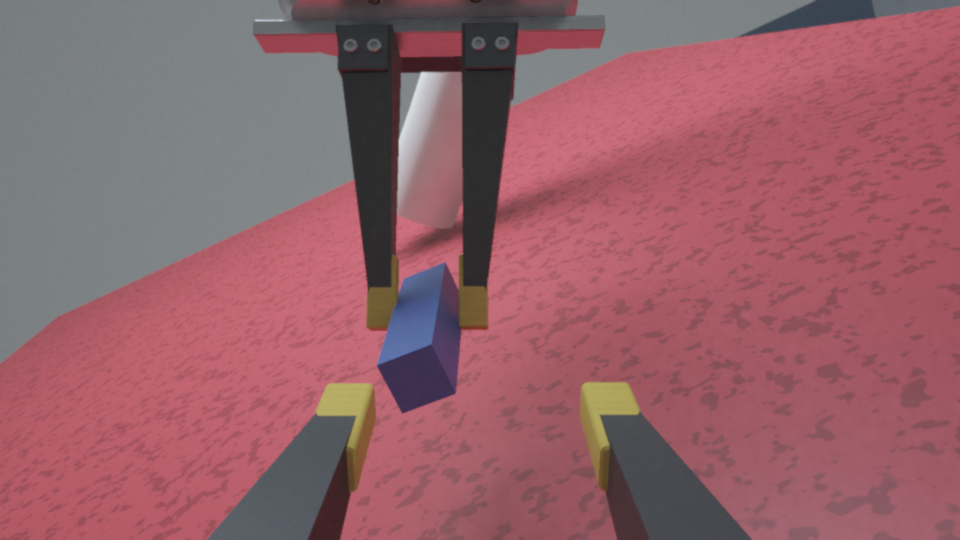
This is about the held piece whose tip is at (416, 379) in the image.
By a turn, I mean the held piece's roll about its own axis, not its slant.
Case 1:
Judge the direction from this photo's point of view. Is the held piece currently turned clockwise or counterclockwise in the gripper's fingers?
Counterclockwise

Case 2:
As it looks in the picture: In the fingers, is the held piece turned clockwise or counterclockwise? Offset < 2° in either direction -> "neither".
Counterclockwise

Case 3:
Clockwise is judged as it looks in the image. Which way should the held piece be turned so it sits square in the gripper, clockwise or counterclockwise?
Clockwise
